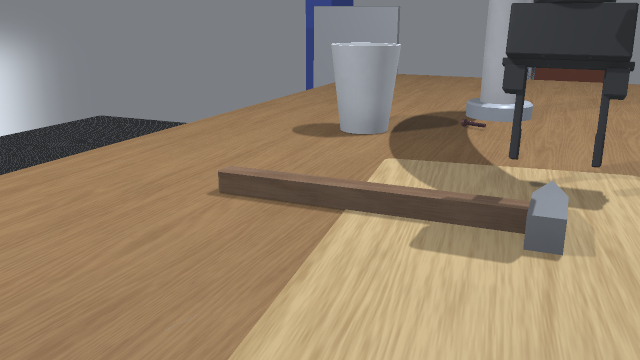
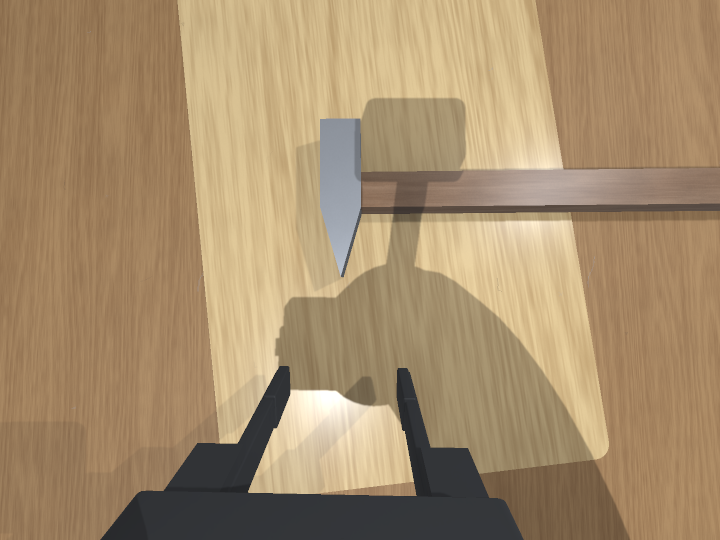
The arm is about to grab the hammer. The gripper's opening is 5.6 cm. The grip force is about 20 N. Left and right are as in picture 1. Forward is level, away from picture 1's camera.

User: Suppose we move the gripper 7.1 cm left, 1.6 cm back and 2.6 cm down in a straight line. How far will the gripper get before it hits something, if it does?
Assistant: About 6.1 cm
